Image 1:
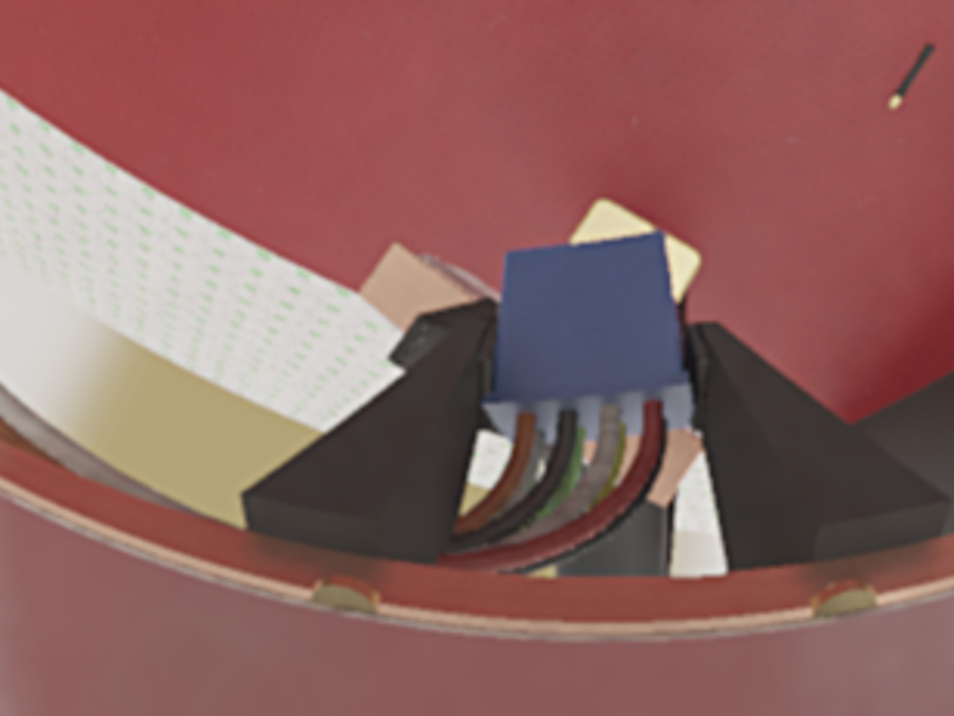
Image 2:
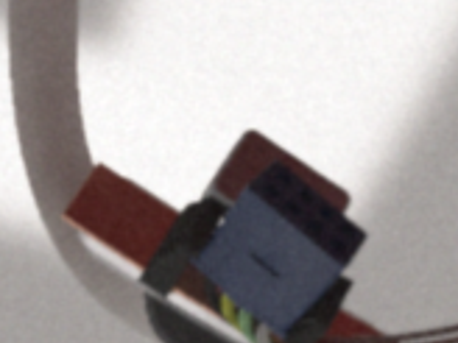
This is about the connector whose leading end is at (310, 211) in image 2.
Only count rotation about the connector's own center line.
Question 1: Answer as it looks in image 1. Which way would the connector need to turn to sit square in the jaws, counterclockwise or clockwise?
Clockwise
